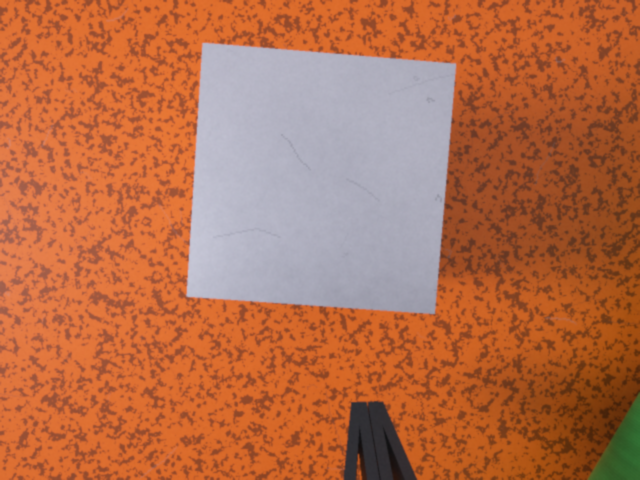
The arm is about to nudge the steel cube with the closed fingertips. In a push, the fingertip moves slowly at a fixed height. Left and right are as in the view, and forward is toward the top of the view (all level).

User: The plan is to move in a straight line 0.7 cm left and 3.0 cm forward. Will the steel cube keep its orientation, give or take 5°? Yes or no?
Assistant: Yes

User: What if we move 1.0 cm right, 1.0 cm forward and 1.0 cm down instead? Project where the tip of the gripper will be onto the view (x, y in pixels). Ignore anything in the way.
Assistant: (407, 348)

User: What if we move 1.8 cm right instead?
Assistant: (458, 413)
